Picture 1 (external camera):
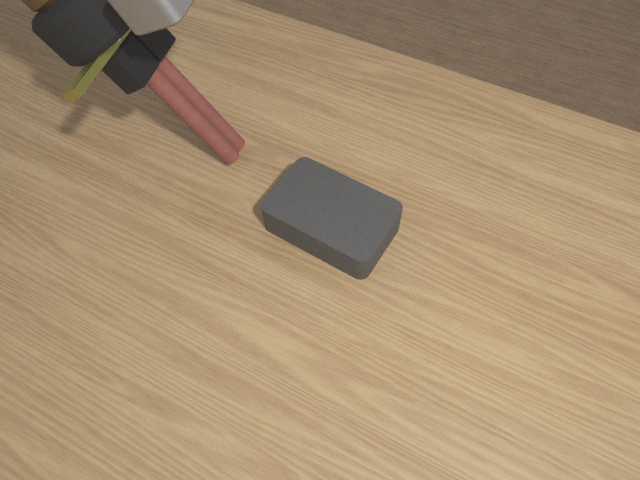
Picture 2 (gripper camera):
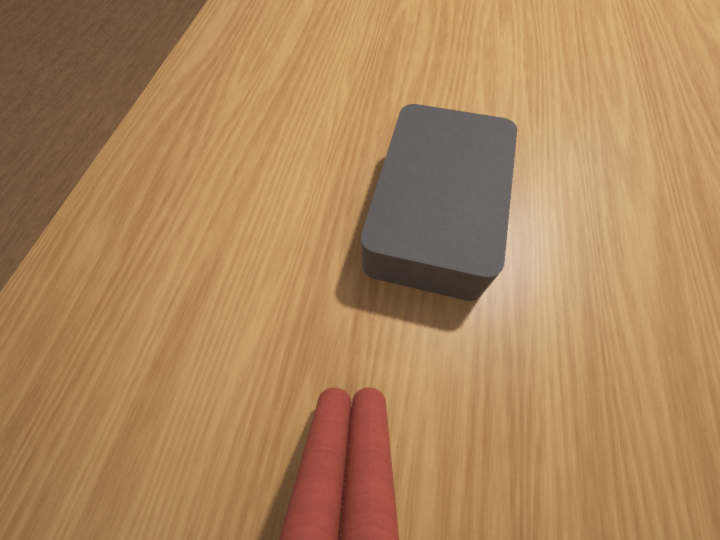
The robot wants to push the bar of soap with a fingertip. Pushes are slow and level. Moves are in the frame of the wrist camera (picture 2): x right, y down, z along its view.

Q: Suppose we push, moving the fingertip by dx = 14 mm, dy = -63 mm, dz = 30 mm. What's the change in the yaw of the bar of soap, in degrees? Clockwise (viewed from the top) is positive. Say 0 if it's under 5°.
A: 13
